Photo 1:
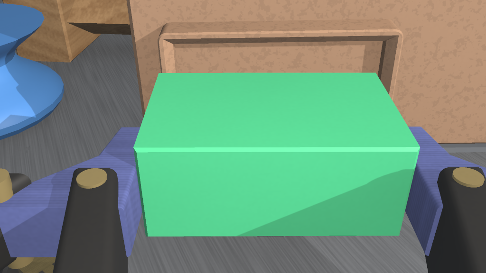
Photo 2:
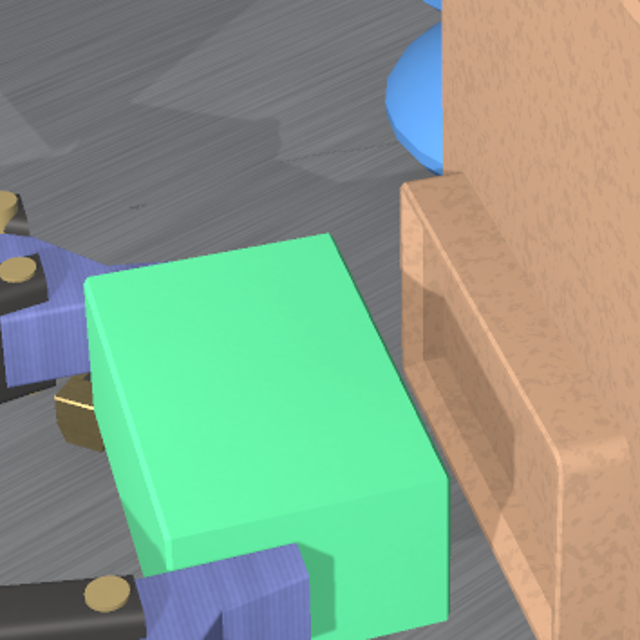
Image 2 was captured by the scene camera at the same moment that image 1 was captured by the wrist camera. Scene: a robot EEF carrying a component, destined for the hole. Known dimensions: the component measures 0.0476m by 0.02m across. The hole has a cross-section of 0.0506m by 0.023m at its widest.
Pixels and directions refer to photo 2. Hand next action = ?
Shift the component 1.5 mm down in the image and 3.5 mm toward the camera. Then slide it straight in.
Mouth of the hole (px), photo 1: [279, 89]
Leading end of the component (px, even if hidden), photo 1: [265, 111]
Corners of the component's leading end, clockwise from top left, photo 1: [161, 74], [372, 73], [360, 145], [168, 145]
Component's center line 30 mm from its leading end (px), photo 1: [274, 193]
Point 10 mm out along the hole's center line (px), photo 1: [282, 109]
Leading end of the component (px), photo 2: [389, 415]
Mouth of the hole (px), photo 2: [471, 410]
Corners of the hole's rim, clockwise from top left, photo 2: [407, 212], [548, 467], [544, 633], [408, 364]
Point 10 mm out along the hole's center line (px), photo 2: [389, 428]
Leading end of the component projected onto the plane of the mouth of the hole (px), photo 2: [461, 399]
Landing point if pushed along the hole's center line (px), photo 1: [264, 93]

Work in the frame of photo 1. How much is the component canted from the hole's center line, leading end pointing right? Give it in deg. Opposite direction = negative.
0.0
